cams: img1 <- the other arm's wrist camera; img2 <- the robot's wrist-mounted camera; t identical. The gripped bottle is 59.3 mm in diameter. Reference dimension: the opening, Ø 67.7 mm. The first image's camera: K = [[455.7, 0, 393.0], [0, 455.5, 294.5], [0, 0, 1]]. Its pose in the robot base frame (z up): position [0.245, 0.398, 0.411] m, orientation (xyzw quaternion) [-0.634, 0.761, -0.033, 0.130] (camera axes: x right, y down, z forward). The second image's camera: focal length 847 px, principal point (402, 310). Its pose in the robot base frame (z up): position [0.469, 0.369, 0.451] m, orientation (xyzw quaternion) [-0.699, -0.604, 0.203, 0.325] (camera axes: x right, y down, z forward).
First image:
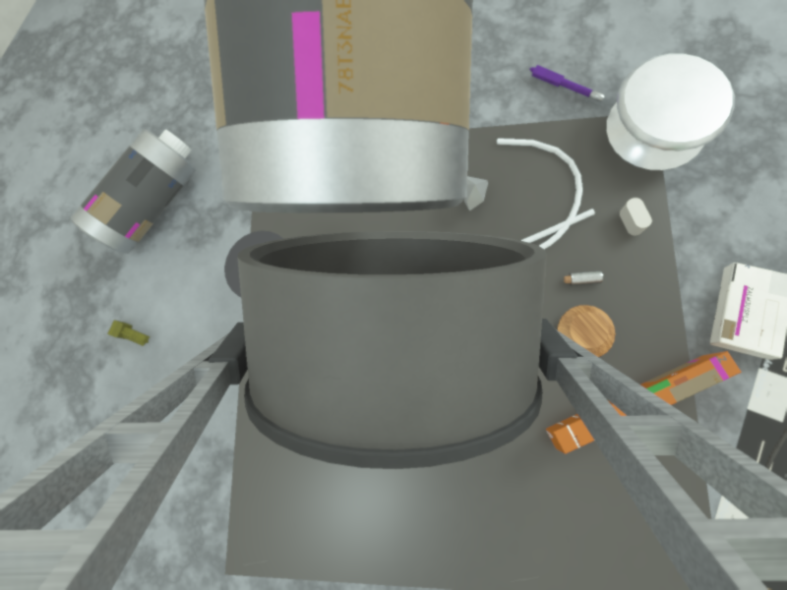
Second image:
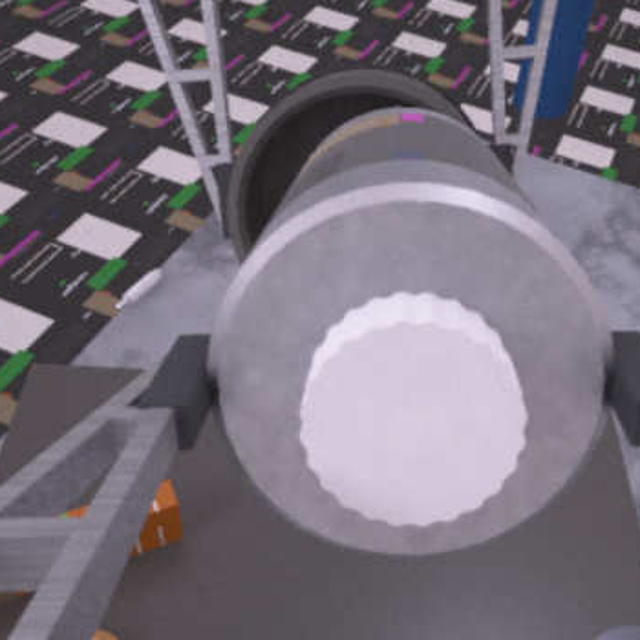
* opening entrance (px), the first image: (392, 247)
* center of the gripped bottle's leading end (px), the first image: (348, 205)
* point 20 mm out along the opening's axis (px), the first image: (391, 168)
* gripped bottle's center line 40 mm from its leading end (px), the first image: (342, 30)
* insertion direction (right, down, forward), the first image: [0.01, 0.97, 0.25]
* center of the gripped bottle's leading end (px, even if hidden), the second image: (403, 218)
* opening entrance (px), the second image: (363, 216)
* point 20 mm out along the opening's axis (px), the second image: (361, 232)
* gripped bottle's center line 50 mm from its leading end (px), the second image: (405, 269)
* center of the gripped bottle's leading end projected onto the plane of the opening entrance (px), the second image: (402, 210)
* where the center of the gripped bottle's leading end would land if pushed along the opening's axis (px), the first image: (349, 248)

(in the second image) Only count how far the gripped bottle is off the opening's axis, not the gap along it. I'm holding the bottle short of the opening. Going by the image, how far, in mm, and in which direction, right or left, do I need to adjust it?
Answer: 11.0 mm, left

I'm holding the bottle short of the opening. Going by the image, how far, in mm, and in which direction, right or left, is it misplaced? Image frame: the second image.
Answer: 11.0 mm, right

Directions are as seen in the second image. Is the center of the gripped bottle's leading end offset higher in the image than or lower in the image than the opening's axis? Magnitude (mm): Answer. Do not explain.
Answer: higher, 1.7 mm

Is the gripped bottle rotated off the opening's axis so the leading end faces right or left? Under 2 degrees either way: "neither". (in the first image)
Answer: neither
